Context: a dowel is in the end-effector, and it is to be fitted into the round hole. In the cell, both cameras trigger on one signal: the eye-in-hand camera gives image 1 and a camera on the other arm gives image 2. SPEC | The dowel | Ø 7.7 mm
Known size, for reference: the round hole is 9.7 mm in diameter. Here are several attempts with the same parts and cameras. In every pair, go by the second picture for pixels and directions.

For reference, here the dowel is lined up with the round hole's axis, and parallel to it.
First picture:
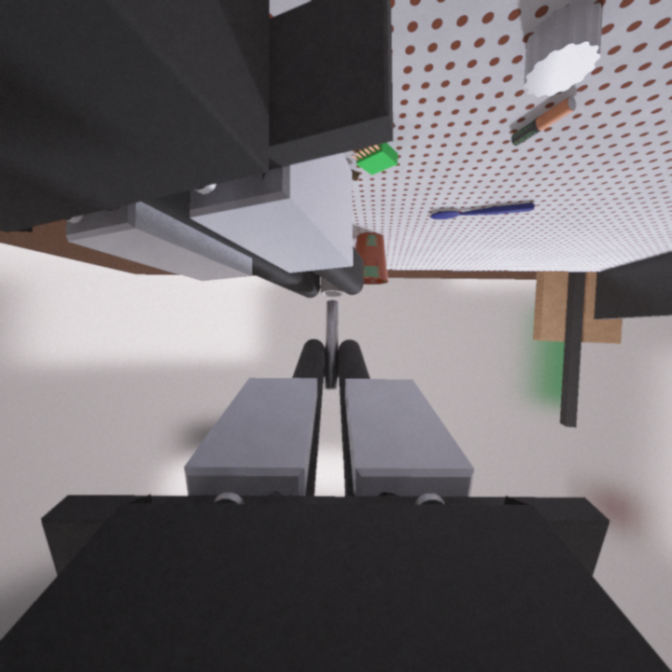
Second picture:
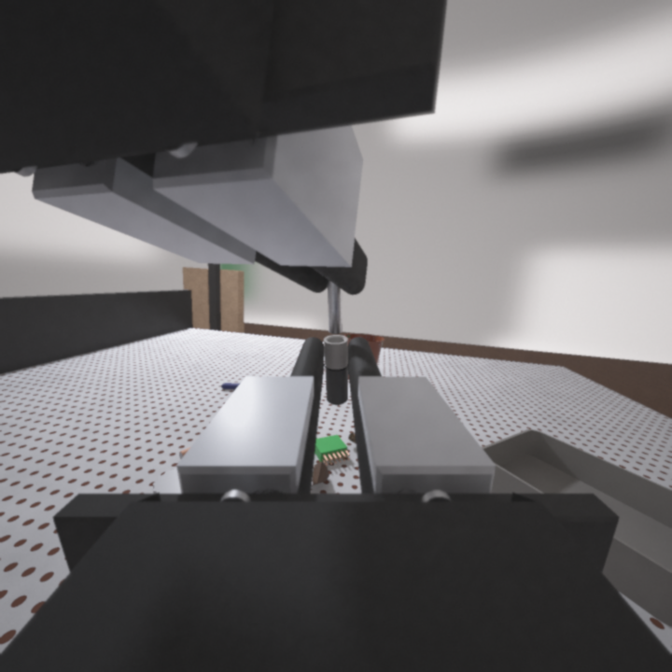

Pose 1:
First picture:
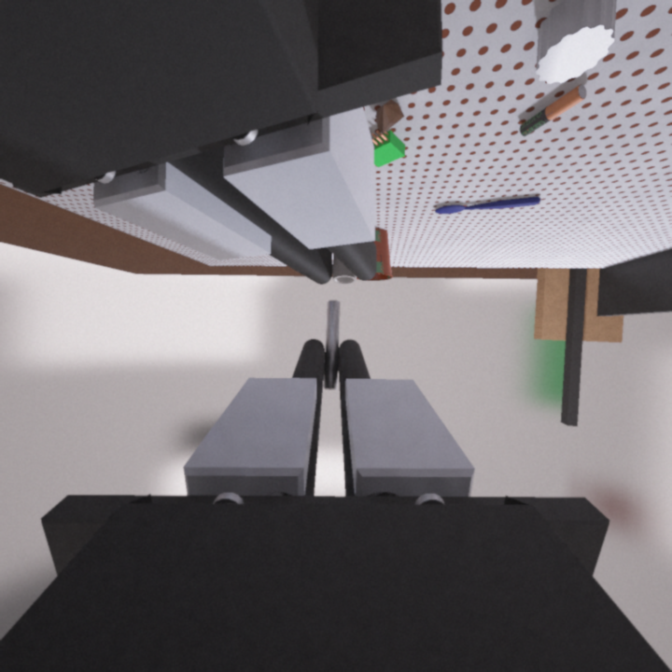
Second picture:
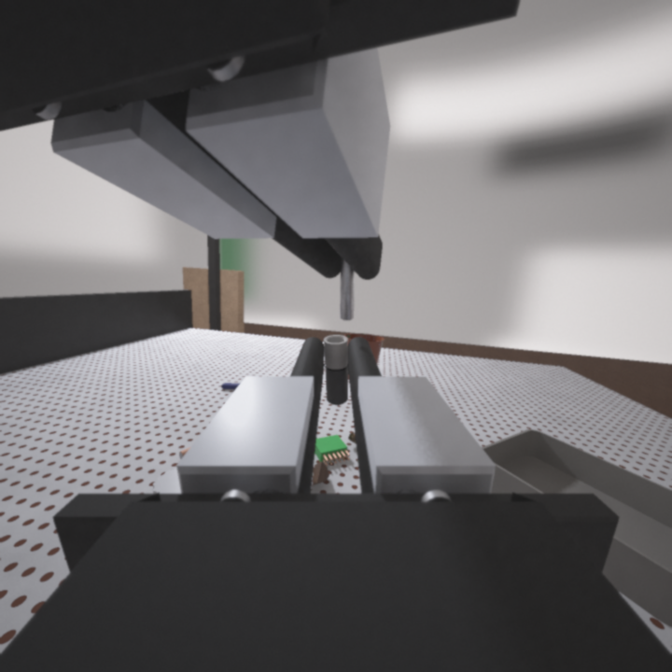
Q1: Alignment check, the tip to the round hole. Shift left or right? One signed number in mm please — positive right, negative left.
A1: -6.4
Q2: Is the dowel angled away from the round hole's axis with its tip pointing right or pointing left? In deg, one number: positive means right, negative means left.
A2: -1
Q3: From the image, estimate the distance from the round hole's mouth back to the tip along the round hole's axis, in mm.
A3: 12.1 mm

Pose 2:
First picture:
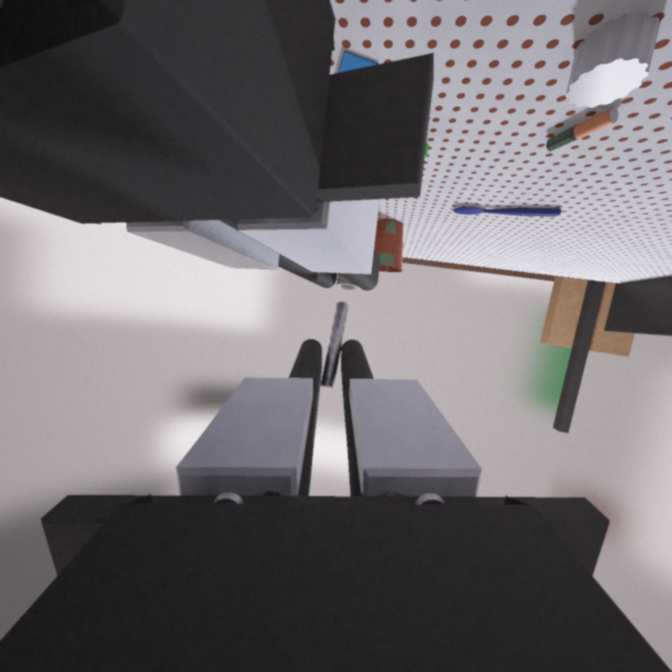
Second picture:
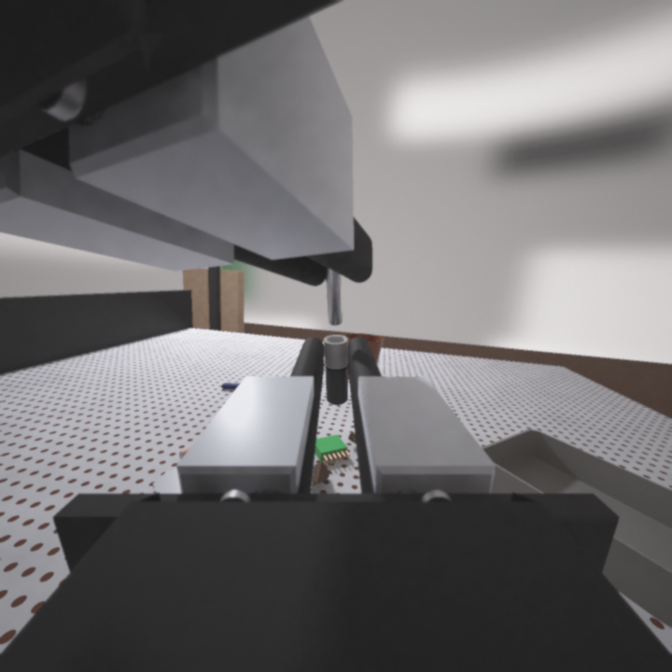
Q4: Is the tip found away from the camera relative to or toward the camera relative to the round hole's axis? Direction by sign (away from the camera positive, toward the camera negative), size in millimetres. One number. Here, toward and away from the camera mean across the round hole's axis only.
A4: -4.4
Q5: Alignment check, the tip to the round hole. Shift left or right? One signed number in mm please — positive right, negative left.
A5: 0.0
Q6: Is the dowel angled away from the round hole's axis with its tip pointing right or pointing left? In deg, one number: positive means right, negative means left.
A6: 1
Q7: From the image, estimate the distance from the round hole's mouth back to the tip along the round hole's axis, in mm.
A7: 11.4 mm
